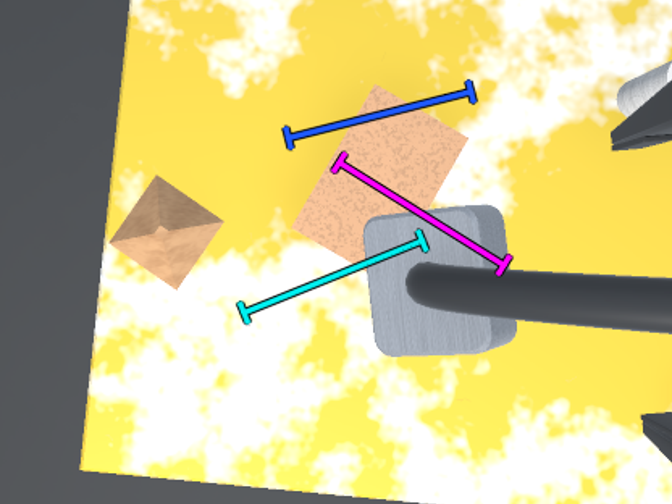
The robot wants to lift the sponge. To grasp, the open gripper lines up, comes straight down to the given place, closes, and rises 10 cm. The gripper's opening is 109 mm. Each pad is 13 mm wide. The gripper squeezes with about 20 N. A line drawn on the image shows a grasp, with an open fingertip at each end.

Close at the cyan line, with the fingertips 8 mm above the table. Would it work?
No.
